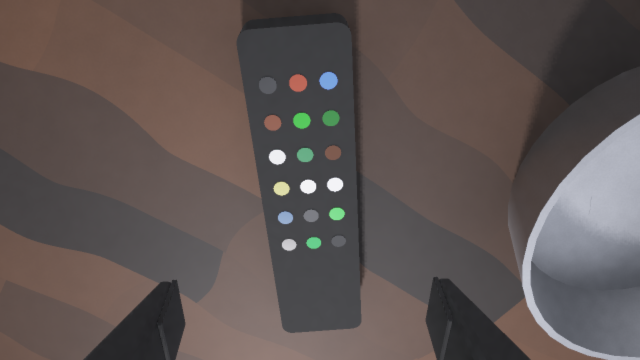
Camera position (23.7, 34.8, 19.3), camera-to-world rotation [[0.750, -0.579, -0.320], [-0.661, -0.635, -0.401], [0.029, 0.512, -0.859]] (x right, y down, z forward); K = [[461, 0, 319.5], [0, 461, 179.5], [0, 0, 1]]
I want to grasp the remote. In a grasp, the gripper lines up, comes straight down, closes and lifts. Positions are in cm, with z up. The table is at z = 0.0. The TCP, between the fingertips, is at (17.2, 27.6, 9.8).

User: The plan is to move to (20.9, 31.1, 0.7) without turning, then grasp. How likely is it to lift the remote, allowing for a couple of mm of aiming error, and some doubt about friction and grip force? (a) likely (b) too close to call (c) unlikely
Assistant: a

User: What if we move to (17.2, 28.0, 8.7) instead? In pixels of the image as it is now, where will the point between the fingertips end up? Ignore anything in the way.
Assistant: (298, 266)

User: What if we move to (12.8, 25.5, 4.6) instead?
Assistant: (263, 288)

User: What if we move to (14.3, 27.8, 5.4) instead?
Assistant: (246, 249)

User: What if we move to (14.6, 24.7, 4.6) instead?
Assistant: (304, 277)
